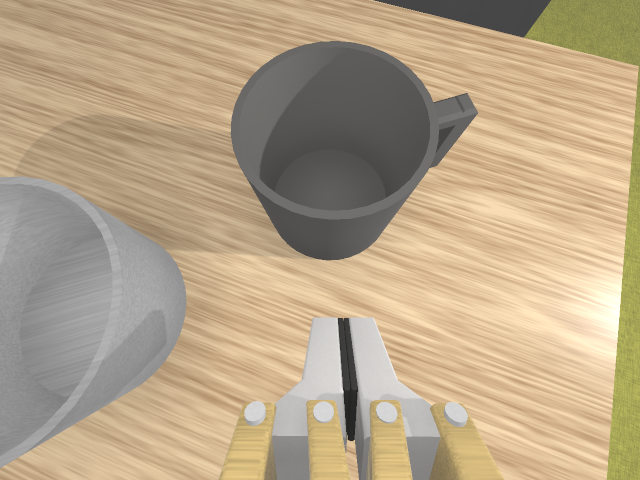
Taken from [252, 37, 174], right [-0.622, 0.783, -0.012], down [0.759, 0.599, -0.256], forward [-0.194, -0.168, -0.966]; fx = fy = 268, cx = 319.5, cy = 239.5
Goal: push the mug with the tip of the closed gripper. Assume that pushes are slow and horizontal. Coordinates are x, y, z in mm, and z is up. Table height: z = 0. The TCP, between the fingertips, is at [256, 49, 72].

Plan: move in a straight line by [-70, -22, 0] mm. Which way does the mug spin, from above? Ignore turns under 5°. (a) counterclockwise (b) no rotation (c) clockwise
a

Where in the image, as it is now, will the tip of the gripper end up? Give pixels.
[400, 168]

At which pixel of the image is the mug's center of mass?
[340, 175]

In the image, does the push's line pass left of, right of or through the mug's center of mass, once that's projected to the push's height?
Right of it

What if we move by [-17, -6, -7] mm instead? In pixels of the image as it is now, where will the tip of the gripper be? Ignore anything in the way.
[354, 294]

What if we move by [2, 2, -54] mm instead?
[337, 336]

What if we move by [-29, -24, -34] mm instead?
[335, 256]
